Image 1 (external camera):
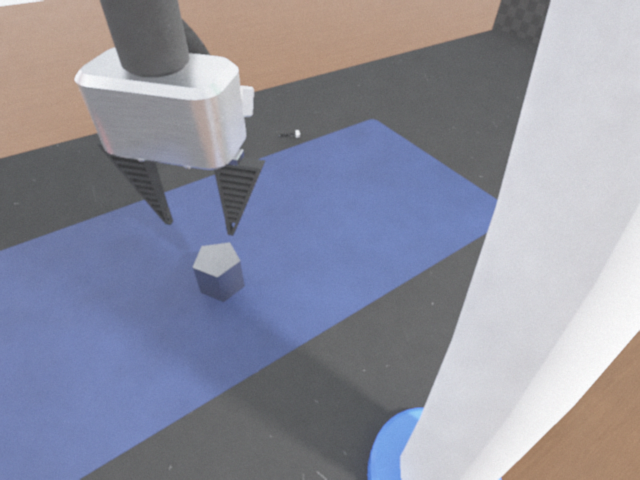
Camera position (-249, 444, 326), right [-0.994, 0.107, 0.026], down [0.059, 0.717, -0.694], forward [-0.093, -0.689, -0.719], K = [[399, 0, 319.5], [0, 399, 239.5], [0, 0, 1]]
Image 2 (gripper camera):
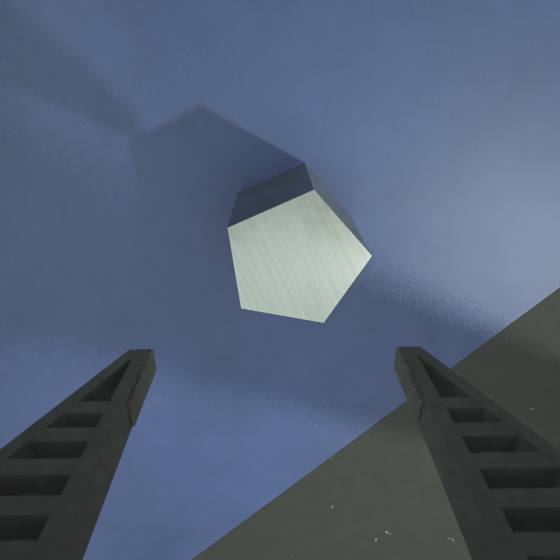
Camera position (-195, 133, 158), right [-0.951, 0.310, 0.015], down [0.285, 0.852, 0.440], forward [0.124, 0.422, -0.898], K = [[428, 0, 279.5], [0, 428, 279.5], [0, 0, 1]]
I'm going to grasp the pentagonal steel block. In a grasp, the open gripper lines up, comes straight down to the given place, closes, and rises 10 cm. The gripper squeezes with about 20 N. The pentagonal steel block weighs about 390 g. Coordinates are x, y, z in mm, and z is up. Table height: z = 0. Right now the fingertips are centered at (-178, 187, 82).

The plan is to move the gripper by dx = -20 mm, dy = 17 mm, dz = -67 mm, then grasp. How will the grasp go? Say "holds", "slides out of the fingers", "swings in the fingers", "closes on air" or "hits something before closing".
hits something before closing

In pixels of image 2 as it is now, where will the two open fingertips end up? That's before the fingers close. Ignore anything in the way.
(270, 271) and (411, 270)

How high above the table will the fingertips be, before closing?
15 mm

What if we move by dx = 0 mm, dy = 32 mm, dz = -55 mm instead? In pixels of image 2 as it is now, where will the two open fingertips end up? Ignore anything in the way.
(230, 335) and (373, 333)

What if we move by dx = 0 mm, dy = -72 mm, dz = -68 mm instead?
(104, 21) and (285, 21)

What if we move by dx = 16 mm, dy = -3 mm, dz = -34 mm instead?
(129, 293) and (308, 292)

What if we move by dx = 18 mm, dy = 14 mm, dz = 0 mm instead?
(110, 427) and (331, 424)

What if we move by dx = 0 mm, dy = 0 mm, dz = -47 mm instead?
(193, 268) and (358, 267)

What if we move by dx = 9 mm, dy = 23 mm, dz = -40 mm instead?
(192, 346) and (351, 345)

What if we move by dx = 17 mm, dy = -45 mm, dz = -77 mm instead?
(108, 132) and (261, 131)

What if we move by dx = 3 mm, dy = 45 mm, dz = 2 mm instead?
(217, 500) and (418, 497)
